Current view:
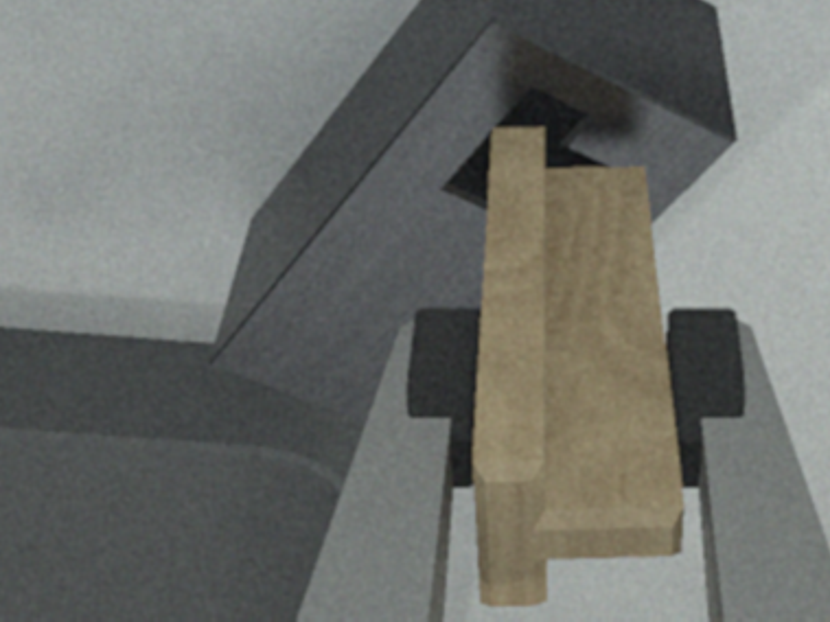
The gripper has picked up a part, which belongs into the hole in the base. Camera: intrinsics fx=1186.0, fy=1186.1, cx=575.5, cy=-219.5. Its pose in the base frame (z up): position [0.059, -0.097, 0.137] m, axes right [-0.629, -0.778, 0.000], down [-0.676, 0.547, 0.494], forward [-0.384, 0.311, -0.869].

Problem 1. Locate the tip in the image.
x=569, y=181

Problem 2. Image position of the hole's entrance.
x=556, y=172

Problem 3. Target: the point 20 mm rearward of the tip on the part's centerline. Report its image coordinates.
x=573, y=305

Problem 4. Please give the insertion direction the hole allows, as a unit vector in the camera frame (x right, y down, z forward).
[0.00, -0.49, 0.87]

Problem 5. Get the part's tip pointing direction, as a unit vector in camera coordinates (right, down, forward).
[-0.03, -0.38, 0.92]

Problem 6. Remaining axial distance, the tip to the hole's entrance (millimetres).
4.2 mm

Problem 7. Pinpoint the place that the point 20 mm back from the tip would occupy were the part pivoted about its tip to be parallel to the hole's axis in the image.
x=568, y=321

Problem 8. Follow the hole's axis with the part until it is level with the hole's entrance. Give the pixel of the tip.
x=569, y=156

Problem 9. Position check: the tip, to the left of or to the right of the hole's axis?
Right

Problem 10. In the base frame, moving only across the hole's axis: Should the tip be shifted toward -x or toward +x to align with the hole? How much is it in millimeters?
-x, 1.3 mm

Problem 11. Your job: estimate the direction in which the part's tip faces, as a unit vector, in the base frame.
[-0.08, 0.10, -0.99]

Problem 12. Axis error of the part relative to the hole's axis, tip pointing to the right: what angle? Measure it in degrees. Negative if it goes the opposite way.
-1

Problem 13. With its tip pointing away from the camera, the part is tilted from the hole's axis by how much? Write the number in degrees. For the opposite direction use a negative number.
7

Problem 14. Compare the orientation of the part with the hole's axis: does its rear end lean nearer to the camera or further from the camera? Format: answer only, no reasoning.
Nearer

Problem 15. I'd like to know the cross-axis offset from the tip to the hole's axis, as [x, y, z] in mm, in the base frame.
[-1.3, 3.2, 0.0]

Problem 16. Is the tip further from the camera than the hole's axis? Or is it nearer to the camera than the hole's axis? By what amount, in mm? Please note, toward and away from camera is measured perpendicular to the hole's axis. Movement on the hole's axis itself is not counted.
Nearer, 3.1 mm

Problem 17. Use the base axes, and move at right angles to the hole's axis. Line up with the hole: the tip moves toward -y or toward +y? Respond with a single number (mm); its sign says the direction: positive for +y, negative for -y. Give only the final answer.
3.2

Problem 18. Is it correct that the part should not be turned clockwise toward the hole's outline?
No

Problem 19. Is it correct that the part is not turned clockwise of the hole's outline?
Yes
